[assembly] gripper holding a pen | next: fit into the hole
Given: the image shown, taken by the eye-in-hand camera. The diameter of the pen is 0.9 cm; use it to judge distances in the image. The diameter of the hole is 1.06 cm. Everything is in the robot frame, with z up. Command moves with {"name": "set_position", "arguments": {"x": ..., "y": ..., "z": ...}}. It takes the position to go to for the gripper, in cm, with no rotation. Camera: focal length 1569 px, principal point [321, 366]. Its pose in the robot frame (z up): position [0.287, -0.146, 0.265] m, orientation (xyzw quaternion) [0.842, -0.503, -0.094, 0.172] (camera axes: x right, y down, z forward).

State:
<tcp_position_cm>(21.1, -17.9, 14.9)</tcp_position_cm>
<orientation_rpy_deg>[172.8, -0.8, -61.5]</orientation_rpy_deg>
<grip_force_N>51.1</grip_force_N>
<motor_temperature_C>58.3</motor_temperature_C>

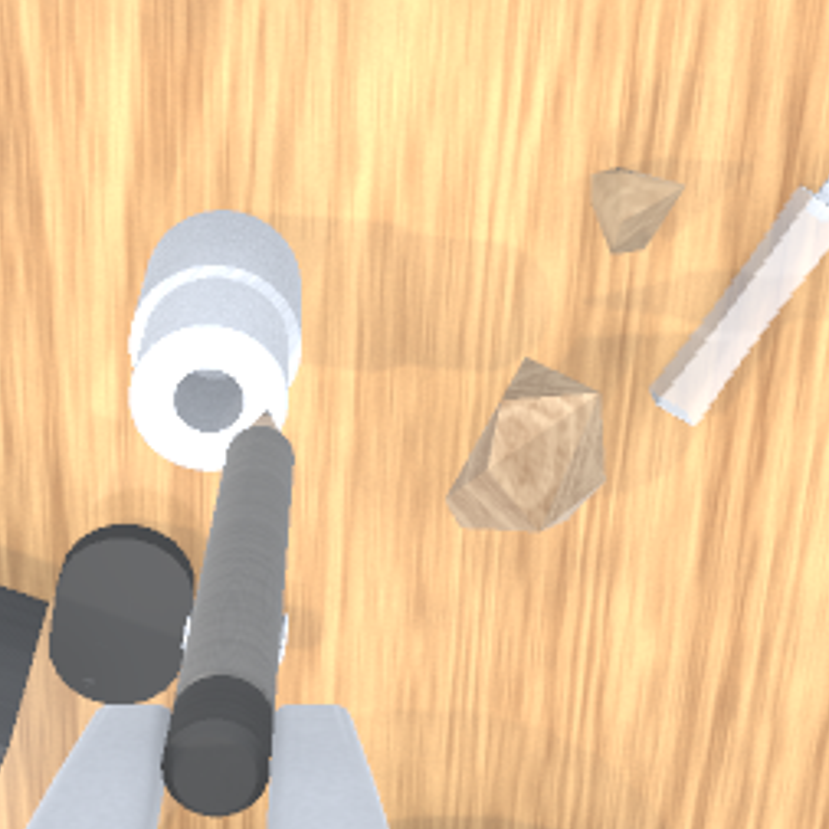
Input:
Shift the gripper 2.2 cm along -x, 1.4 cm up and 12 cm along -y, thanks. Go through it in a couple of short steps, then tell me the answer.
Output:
Now at (21.1, -17.9, 14.9)
Move by (-2.2, -12.0, 1.4)
x: 21.1 - 2.2 = 18.9
y: -17.9 - 12.0 = -29.9
z: 14.9 + 1.4 = 16.3
Final answer: {"name": "set_position", "arguments": {"x": 18.9, "y": -29.9, "z": 16.3}}

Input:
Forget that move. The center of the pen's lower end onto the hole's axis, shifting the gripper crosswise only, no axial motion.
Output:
{"name": "set_position", "arguments": {"x": 20.5, "y": -17.2, "z": 14.9}}
